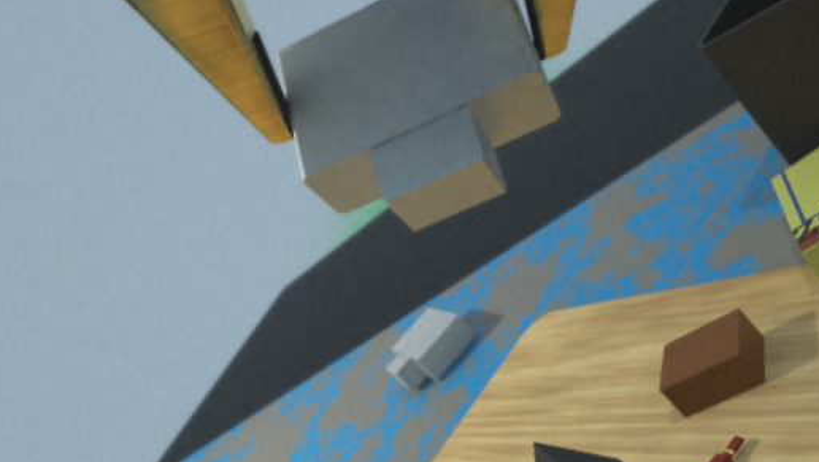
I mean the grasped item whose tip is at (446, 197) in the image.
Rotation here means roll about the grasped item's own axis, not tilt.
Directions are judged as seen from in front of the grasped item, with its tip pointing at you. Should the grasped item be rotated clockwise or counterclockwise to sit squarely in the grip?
clockwise
